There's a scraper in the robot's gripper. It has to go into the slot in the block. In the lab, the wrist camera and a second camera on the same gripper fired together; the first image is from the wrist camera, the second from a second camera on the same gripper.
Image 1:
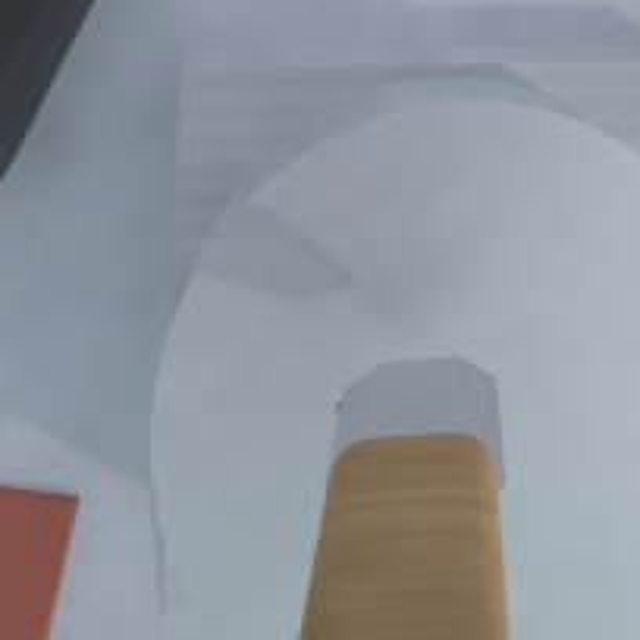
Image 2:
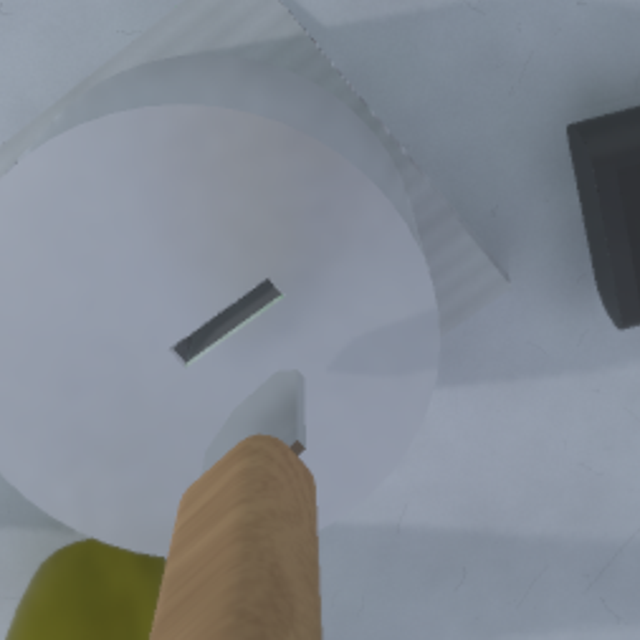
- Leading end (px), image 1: (422, 361)
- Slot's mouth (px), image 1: (414, 412)
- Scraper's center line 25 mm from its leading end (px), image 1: (416, 457)
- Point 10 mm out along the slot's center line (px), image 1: (419, 440)
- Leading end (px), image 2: (256, 392)
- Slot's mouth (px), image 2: (226, 322)
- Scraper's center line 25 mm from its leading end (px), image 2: (249, 469)
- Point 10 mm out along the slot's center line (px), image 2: (221, 353)
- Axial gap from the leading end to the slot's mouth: 8.9 mm
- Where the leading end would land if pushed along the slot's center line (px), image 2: (259, 363)
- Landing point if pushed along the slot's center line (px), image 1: (417, 340)
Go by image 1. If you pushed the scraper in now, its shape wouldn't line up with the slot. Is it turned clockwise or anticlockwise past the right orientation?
It's turned anticlockwise past it.
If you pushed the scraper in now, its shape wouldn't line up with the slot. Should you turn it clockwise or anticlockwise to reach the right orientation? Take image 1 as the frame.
Turn it clockwise.
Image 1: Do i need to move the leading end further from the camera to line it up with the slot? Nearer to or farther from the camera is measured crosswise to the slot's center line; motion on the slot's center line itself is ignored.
Yes
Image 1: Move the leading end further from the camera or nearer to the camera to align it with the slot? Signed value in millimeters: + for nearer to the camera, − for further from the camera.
-10.5
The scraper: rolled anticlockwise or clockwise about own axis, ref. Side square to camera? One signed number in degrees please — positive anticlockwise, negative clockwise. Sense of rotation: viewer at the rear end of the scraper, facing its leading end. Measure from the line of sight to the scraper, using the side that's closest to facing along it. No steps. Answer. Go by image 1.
7
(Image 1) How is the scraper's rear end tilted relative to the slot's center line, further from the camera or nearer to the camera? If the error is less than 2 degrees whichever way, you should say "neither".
Further
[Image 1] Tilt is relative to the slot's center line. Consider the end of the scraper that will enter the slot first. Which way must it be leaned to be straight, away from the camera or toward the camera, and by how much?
Away from the camera, 5°
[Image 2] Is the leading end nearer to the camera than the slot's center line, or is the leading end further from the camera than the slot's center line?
Further
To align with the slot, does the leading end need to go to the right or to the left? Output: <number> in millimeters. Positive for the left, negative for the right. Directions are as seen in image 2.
7.5
